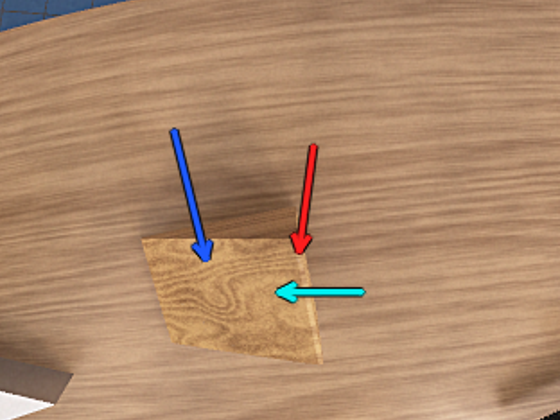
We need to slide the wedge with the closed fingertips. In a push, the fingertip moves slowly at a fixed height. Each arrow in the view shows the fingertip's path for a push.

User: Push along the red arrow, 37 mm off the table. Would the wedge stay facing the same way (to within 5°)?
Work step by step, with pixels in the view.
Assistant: The push goes from (313, 146) to (299, 250).
In the view, it goes mostly down.
The center of mass is at (251, 285). Projected to the push's height, it's at (248, 303).
The push's line passes right of the center of mass.
Pushing down, right of the center of mass, turns it clockwise.
Answer: No.
